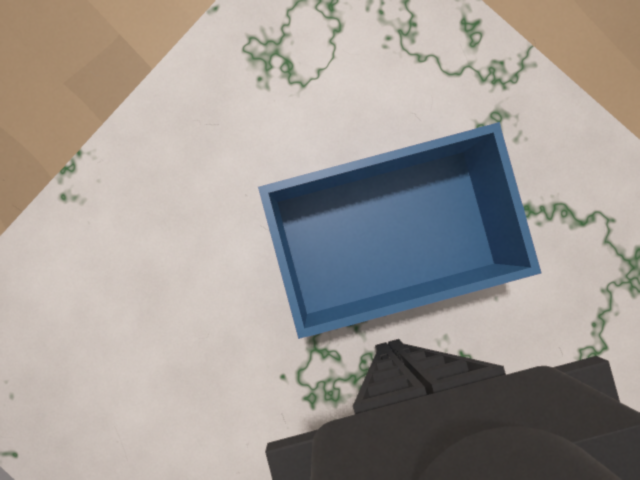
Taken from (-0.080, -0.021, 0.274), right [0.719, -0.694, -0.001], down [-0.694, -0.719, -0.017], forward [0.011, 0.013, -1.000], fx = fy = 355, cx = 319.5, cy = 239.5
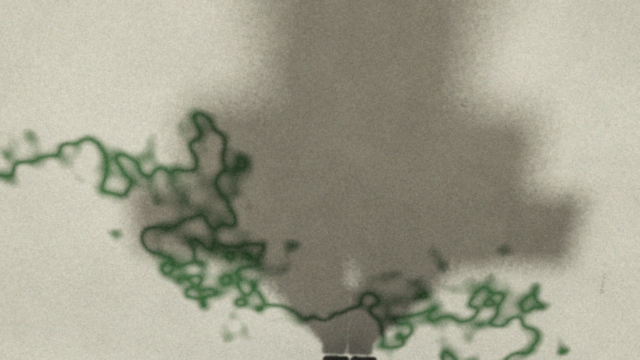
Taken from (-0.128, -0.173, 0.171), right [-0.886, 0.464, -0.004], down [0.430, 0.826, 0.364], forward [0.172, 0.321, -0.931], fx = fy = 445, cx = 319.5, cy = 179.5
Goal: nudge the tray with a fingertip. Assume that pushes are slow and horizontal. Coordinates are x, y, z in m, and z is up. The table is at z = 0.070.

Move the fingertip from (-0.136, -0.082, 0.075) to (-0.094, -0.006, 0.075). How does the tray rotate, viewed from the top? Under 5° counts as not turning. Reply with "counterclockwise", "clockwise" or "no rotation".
clockwise
